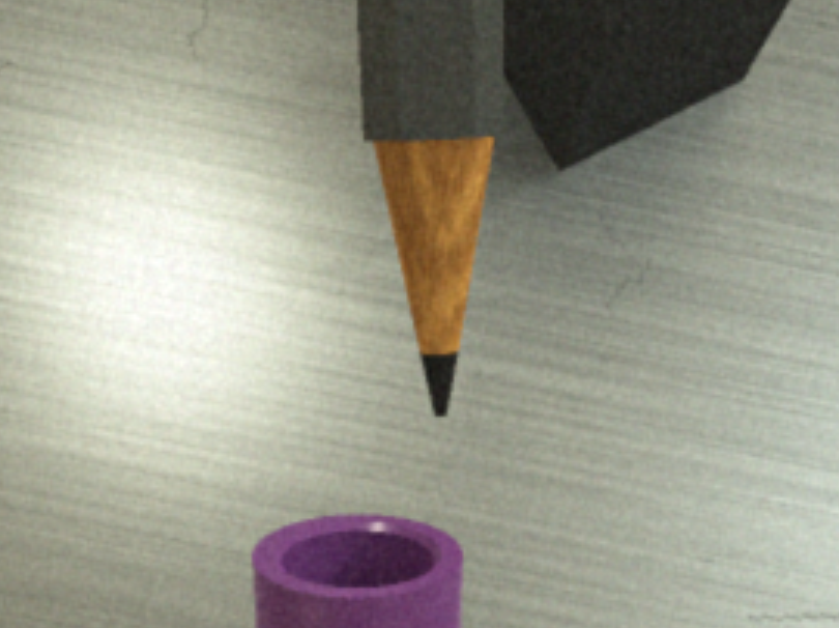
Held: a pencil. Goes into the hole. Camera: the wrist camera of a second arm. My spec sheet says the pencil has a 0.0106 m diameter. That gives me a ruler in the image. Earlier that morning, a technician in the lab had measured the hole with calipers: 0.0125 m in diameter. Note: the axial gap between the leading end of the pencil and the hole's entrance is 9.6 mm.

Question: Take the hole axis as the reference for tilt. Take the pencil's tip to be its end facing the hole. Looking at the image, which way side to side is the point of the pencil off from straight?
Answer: Right
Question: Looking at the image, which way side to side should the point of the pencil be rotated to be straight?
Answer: Left
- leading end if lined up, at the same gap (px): (356, 438)
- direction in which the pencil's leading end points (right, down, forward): [0.04, 0.92, 0.40]
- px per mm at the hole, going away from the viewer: 4.9
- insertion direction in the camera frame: [0.00, 0.89, 0.45]
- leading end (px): (440, 415)
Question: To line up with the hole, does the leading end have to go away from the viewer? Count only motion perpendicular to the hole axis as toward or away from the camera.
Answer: no
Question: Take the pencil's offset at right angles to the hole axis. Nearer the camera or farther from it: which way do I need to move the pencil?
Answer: Nearer the camera.
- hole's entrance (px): (357, 552)
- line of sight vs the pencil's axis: 76°
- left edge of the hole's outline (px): (281, 552)
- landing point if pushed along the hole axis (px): (438, 523)
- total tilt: 4°
